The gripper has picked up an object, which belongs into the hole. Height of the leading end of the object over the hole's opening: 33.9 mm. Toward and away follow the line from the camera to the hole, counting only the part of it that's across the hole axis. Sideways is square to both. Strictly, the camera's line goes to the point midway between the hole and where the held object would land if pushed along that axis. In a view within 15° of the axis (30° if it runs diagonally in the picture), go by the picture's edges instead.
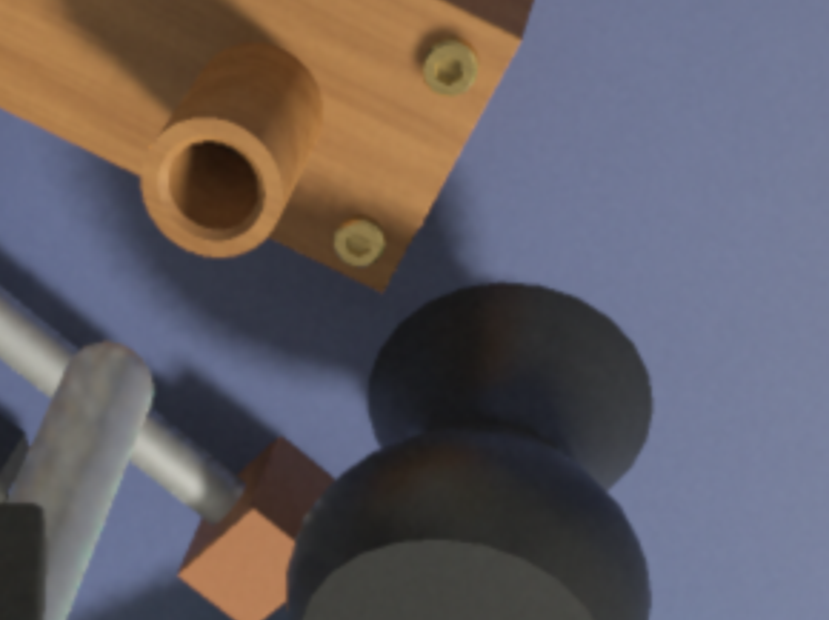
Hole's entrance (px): [211, 189]
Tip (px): [120, 357]
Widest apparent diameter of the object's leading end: 42 px
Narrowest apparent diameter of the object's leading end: 28 px
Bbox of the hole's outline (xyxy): [165, 144, 257, 233]
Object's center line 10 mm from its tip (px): [86, 438]
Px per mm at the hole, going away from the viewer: 8.6
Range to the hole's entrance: 16.3 cm
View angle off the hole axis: 30 degrees
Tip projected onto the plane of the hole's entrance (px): [217, 188]
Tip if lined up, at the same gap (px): [112, 358]
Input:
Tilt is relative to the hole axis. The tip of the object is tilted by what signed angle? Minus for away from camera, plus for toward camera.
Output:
+11°
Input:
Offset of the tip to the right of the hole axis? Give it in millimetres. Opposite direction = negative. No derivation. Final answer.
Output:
1
